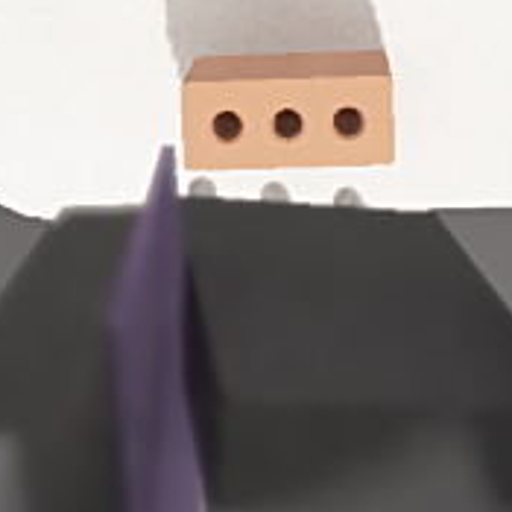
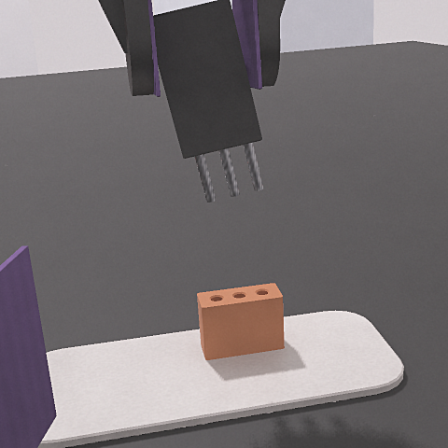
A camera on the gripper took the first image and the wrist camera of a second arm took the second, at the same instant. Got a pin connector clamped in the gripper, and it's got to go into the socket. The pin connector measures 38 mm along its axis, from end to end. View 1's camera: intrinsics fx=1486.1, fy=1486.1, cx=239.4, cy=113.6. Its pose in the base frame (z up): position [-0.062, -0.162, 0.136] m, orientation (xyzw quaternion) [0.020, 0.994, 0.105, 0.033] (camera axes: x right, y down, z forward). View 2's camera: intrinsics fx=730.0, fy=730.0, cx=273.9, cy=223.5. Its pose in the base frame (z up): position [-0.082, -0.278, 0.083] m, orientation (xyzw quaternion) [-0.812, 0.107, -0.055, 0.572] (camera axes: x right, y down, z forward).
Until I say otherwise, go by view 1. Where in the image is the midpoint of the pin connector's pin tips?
(274, 195)
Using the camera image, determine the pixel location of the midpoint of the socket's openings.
(287, 124)
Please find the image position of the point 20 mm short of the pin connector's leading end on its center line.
(325, 305)
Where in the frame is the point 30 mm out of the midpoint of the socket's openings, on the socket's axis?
(273, 225)
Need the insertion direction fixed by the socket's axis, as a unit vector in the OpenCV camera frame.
[0.06, -0.21, 0.98]
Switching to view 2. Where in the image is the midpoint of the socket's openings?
(239, 294)
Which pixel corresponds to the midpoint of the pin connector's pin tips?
(235, 195)
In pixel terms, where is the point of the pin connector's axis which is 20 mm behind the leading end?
(211, 101)
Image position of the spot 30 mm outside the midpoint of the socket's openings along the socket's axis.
(232, 162)
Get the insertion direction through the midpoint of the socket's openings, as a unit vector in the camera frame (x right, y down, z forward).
[0.03, 0.94, 0.34]
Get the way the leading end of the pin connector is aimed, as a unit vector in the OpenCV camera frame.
[0.22, 0.92, 0.32]
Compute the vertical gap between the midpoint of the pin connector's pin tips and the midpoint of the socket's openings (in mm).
23
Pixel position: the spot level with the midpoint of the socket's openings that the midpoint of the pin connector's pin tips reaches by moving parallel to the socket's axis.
(240, 295)
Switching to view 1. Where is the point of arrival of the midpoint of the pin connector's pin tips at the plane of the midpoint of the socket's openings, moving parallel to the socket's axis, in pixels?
(284, 122)
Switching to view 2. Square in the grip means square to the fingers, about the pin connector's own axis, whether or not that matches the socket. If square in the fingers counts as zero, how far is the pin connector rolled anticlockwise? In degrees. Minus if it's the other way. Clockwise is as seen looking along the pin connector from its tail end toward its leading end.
-9
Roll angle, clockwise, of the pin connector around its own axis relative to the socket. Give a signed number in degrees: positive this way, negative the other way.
9
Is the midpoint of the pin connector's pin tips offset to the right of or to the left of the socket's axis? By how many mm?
0 mm
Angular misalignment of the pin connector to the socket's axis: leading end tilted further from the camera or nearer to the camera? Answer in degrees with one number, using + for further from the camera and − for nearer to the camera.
-1
